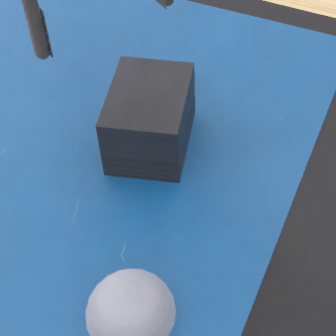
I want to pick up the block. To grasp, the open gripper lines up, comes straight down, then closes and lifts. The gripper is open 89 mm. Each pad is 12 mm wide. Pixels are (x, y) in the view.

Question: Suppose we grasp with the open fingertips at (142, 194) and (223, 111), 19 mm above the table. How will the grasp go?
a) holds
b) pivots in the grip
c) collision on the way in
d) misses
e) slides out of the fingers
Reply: e
